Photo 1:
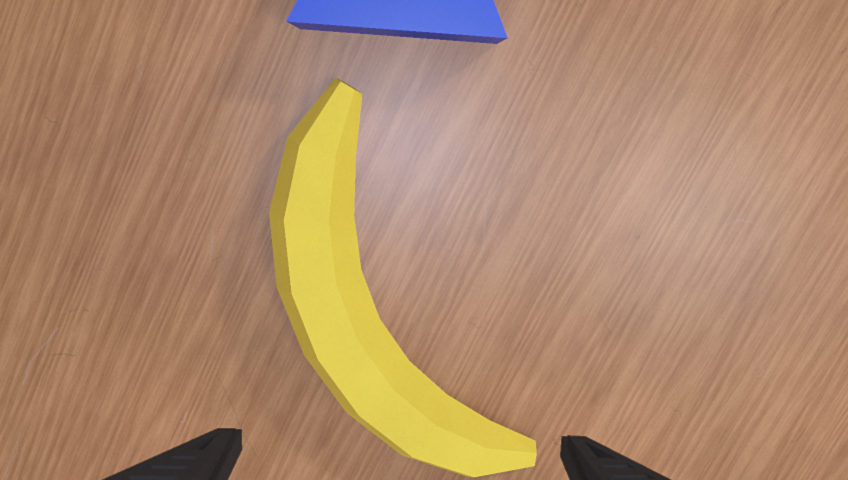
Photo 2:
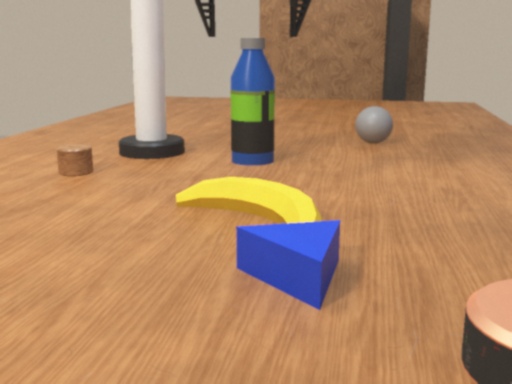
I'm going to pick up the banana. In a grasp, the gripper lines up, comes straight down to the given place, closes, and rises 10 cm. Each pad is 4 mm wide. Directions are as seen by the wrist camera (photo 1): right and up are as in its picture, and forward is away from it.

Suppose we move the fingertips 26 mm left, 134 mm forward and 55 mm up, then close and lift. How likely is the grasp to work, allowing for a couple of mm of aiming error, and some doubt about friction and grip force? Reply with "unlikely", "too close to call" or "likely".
too close to call

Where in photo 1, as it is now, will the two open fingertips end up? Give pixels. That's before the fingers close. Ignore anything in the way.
[263, 192] and [422, 197]

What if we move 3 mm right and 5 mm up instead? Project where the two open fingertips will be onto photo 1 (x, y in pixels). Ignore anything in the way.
[257, 414] and [575, 421]

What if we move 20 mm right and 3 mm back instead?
[345, 444] and [668, 451]

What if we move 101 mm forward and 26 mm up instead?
[320, 274] and [501, 279]
